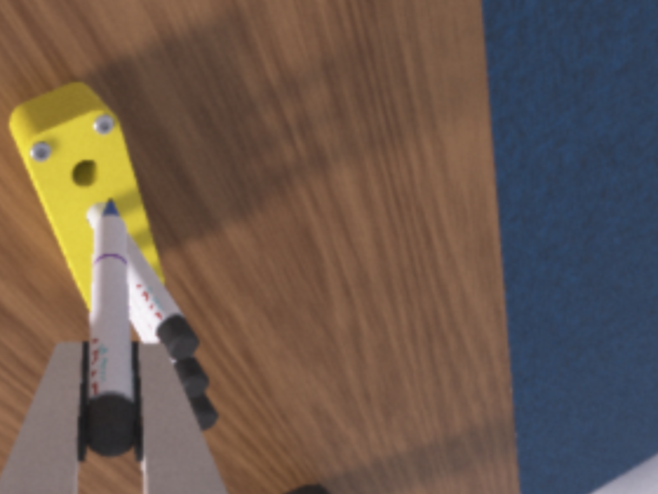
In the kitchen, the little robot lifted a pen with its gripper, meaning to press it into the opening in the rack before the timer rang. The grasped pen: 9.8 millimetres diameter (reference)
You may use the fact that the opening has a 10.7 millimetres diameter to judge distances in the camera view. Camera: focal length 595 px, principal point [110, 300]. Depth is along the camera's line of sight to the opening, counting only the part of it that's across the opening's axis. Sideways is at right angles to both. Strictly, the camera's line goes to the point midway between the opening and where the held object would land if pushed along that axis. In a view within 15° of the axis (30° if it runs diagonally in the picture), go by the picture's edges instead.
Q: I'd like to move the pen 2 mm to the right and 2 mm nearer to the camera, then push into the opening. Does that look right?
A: Not yet. That move goes the wrong way. Tilt the pen's rear end 16 deg to the right and 10 deg further from the camera, pivoting on its leading end. Shift the pen 2 mm to the left and 2 mm nearer to the camera. Then push it straight in.
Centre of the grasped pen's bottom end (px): [110, 198]
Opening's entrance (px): [86, 173]
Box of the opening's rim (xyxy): [71, 159, 100, 187]
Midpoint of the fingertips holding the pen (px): [110, 348]
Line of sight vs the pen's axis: 29 deg
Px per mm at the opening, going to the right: 2.8
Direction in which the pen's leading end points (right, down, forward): [0.00, -0.62, 0.79]
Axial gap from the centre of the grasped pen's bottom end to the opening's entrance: 19 mm
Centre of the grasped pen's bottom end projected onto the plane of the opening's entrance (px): [93, 173]
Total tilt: 19 deg
